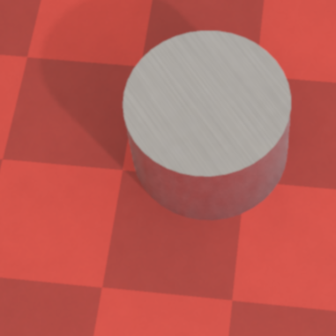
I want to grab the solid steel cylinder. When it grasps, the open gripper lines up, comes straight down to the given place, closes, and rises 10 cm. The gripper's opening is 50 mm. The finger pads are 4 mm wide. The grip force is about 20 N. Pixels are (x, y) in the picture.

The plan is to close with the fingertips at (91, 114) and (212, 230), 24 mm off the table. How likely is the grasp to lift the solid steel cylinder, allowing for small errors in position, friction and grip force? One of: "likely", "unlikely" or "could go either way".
unlikely
